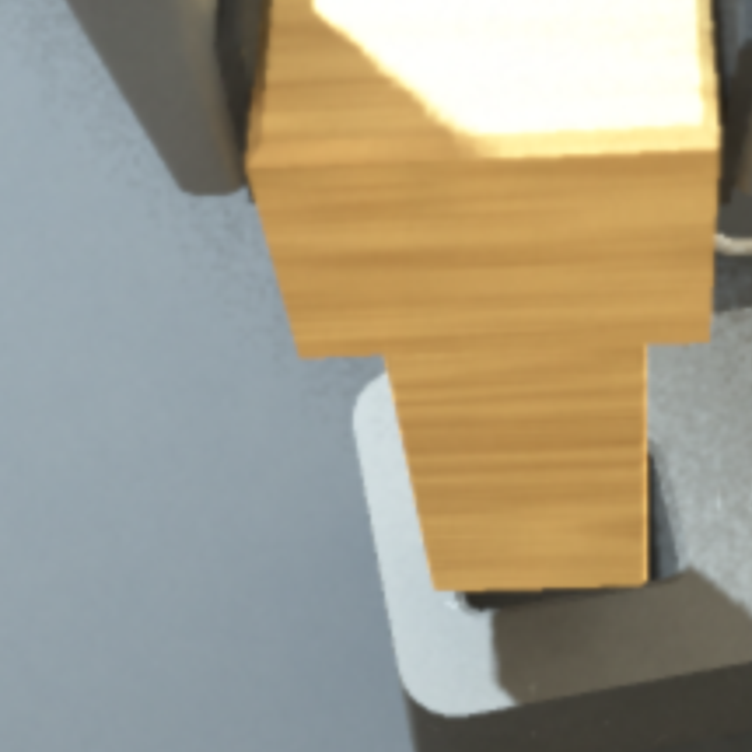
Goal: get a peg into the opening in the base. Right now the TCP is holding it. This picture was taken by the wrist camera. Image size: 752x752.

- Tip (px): [538, 530]
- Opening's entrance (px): [561, 525]
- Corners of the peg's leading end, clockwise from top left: [434, 477], [642, 470], [647, 585], [431, 591]
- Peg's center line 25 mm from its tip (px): [523, 379]
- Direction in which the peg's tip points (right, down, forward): [0.07, 0.47, 0.88]
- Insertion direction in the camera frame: [0.00, 0.33, 0.94]
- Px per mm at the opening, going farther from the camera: 9.3
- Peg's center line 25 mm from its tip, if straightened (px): [545, 419]
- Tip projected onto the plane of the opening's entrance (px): [536, 566]
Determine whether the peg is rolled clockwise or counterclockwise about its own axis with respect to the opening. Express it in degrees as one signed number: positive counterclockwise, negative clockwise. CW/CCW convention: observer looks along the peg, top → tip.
-11.0
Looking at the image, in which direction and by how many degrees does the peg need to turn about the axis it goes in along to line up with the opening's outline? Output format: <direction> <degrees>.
counterclockwise 11.0
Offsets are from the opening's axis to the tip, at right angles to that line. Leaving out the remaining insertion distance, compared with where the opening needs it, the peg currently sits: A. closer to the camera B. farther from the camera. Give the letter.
A
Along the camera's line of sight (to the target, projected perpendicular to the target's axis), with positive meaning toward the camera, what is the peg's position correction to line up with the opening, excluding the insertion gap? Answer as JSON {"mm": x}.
{"mm": -5}
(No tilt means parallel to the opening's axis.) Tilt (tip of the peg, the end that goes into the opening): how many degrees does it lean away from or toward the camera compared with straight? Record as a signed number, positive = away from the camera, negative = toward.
-8.5°
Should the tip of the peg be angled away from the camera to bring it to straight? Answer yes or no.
yes
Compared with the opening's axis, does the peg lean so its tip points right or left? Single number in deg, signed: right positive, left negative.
+4.8
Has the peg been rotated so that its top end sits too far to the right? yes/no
no
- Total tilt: 9.7 degrees
